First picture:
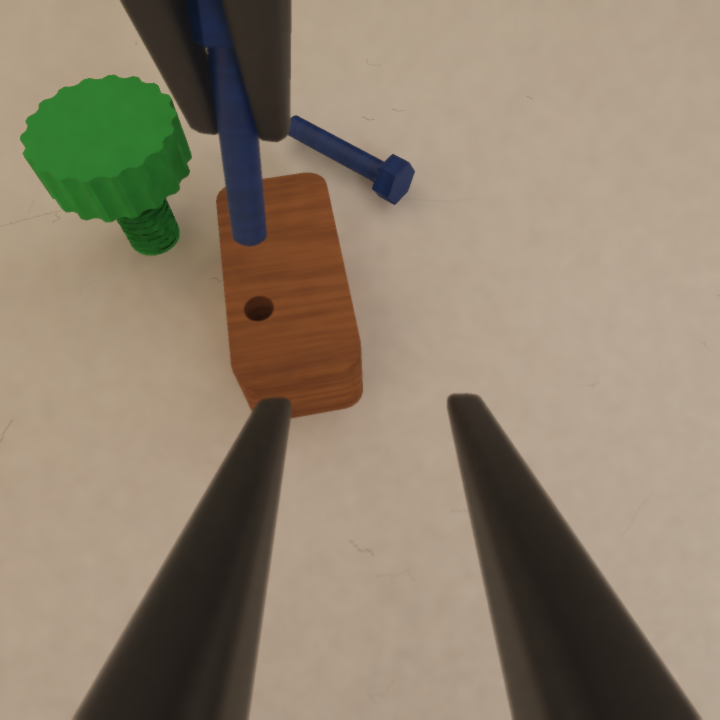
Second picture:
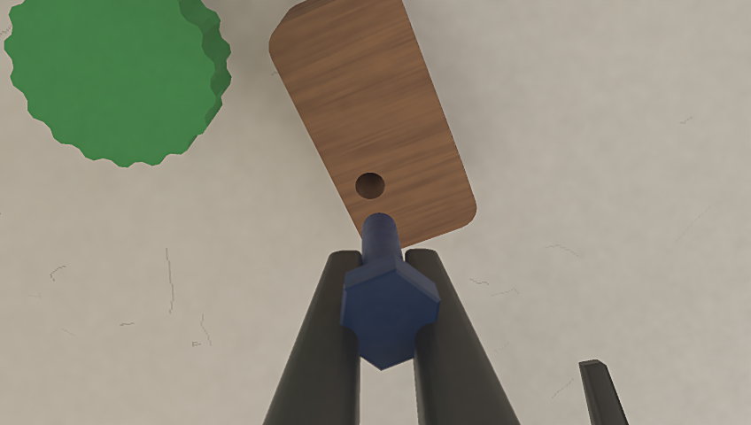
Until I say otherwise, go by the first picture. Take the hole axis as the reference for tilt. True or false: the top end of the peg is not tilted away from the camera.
False

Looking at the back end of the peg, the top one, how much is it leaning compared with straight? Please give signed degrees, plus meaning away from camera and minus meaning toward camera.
+13°

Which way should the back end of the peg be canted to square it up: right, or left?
It should be canted left.

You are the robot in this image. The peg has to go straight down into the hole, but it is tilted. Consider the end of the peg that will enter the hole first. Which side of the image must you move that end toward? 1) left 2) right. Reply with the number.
2

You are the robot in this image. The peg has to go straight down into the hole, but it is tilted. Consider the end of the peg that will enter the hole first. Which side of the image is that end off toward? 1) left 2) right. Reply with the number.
1

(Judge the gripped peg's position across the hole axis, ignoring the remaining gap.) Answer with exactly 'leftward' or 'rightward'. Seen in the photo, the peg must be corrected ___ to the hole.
leftward

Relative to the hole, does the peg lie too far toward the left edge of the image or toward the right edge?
It lies too far toward the right edge.

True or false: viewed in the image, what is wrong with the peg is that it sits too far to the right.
True

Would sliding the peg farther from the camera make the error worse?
Yes
